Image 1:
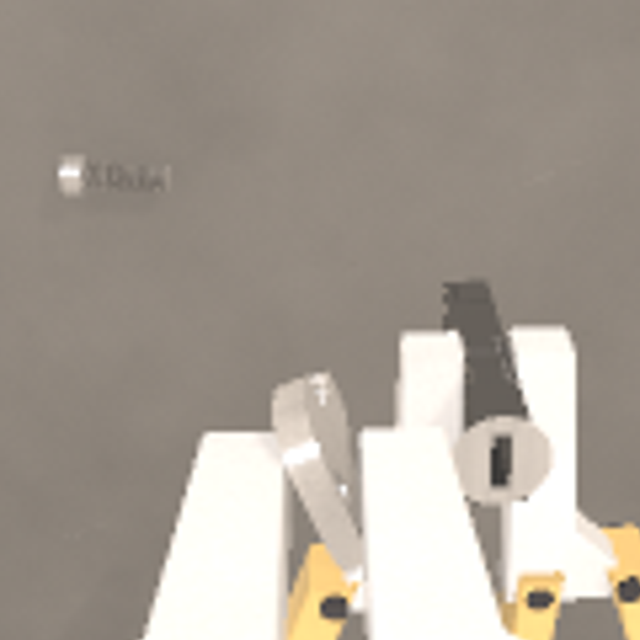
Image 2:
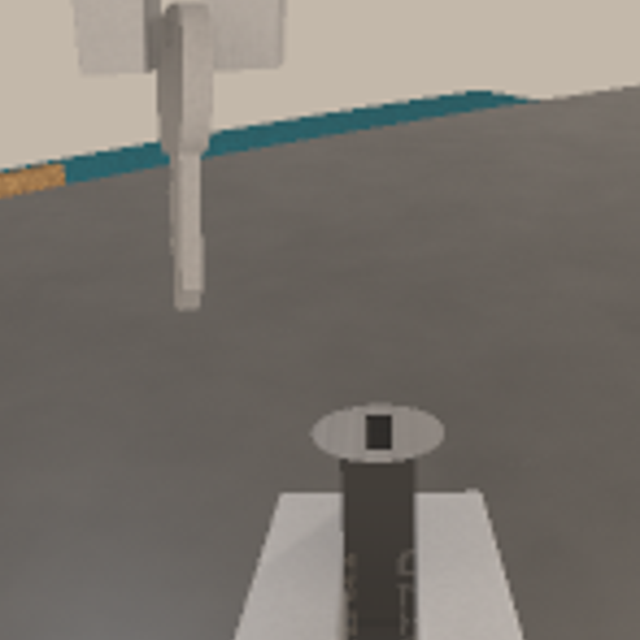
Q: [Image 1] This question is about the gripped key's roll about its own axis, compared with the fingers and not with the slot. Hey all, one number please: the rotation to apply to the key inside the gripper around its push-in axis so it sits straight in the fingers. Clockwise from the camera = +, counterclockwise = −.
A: 22°
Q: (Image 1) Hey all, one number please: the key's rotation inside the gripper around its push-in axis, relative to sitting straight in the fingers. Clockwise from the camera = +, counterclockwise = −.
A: -22°
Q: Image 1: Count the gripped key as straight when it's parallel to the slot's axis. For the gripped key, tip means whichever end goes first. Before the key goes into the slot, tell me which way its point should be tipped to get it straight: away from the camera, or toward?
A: Toward
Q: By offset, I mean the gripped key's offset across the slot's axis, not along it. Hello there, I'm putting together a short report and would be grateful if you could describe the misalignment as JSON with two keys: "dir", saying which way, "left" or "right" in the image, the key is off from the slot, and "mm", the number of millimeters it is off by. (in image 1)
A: {"dir": "left", "mm": 21.6}
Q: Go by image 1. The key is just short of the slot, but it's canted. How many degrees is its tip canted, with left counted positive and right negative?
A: +2°
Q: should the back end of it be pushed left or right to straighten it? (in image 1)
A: left
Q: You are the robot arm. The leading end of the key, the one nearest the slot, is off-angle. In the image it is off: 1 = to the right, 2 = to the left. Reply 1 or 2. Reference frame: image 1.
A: 2
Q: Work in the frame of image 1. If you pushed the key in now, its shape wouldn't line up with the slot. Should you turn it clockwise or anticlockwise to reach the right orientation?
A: Turn it clockwise.
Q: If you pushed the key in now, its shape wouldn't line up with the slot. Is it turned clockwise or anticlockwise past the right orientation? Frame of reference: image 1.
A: It's turned anticlockwise past it.
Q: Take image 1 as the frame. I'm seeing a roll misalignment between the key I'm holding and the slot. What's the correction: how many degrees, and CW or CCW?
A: 22° CW
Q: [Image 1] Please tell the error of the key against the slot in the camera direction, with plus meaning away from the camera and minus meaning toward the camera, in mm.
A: -20.7 mm
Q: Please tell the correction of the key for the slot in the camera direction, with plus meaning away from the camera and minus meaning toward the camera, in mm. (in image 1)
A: +20.7 mm
